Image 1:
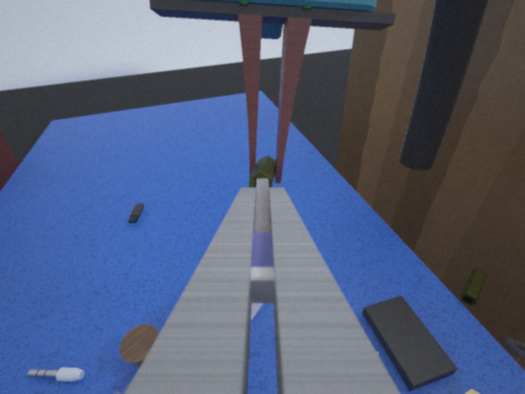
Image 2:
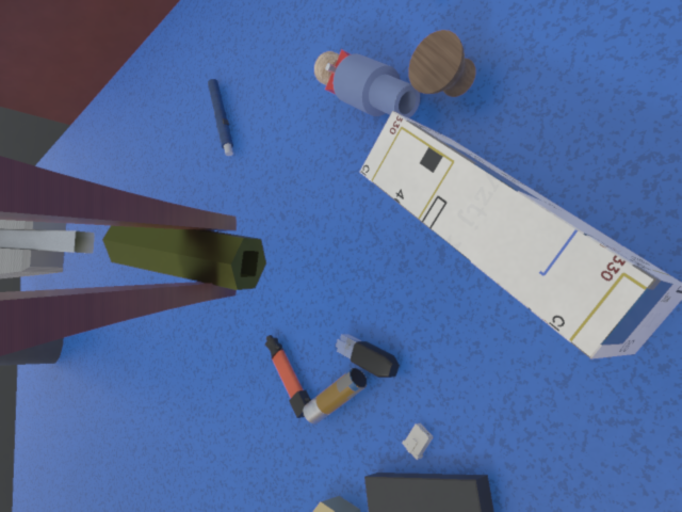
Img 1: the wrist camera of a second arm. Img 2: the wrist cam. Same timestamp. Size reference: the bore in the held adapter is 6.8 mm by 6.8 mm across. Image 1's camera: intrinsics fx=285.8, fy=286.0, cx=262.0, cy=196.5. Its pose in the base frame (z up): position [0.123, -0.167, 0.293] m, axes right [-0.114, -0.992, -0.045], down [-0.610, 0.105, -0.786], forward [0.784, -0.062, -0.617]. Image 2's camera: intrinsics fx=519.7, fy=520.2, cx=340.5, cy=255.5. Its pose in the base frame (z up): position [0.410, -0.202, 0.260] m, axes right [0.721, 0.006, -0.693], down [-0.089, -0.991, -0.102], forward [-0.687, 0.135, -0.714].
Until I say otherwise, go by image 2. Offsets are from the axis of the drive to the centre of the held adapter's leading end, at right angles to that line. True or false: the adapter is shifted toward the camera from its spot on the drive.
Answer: False
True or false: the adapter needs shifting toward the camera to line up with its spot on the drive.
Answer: True
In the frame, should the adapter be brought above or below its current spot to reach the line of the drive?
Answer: Below
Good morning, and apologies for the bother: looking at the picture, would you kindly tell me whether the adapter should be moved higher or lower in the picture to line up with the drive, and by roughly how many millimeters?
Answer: Lower, by 1.2 mm
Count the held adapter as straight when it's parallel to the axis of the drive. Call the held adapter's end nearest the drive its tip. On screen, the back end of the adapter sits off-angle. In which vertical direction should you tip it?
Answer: Up
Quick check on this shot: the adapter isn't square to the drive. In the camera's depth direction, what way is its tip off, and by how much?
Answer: Toward the camera, 2°
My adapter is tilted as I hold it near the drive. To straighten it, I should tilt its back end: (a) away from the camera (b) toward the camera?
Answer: b
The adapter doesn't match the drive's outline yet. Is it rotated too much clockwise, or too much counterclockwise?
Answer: It's rotated too much counterclockwise.
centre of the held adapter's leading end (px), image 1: [260, 183]
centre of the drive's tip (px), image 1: [262, 184]
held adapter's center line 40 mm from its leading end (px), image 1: [266, 167]
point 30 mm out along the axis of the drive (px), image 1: [262, 168]
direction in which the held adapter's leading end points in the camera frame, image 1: [-0.11, 0.34, -0.93]
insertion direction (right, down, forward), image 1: [0.00, 0.38, -0.93]
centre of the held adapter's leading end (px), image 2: [123, 239]
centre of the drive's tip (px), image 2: [84, 242]
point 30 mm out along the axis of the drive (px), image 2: [155, 245]
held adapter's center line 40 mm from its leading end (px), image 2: [231, 260]
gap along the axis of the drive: 12.0 mm
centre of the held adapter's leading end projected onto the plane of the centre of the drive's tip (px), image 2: [96, 238]
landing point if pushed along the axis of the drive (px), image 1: [260, 191]
